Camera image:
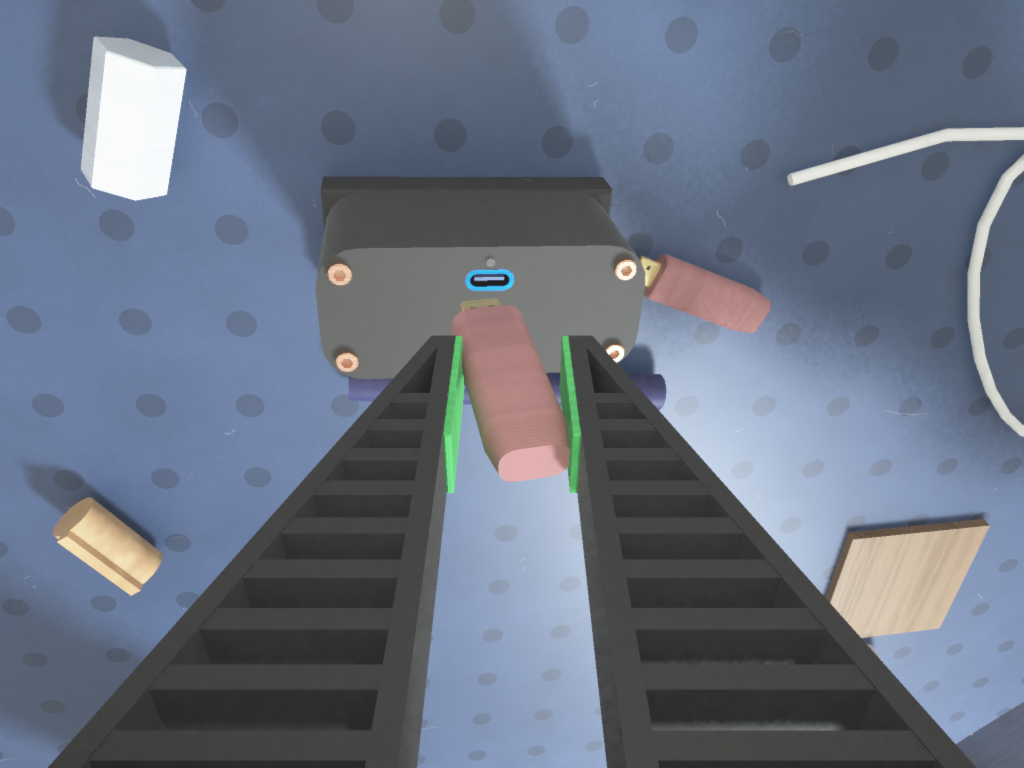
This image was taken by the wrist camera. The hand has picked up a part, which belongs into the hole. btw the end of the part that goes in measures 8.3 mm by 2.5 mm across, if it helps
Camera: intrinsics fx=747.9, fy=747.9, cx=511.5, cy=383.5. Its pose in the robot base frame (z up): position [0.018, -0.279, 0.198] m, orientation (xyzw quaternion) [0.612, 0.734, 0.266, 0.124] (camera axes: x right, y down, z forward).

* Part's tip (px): (479, 304)
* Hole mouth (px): (489, 280)
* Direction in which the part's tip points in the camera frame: [-0.22, -0.62, 0.76]
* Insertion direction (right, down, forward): [-0.14, -0.54, 0.83]
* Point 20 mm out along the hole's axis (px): (501, 323)
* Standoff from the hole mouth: 17 mm
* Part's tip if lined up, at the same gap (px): (499, 315)
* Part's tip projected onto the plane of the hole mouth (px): (471, 269)
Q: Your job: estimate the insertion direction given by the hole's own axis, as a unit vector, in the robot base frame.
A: [0.00, 0.00, -1.00]
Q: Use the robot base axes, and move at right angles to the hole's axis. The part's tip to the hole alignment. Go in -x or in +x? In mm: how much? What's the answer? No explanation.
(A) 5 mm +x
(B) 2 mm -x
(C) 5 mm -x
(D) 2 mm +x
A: D
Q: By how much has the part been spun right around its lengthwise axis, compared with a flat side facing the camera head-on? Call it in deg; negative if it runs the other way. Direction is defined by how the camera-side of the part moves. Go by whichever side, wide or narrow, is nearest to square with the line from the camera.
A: +15.6
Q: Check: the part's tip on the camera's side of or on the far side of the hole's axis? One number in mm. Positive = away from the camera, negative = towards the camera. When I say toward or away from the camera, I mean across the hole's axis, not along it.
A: -4
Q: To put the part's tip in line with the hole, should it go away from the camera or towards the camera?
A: Away
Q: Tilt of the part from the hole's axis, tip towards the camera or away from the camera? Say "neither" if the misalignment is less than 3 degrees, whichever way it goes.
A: Towards
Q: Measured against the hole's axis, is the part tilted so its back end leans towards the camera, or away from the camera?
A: Away
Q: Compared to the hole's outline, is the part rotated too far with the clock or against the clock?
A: against
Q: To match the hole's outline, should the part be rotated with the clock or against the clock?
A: with
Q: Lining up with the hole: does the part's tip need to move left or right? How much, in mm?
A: 3 mm right
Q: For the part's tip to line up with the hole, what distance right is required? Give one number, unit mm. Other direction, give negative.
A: +3
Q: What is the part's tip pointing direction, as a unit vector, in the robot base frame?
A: [-0.08, -0.10, -0.99]
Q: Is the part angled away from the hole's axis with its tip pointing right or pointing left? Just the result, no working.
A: Left
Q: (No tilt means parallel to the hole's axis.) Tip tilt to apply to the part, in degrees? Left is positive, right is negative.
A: -3.1°
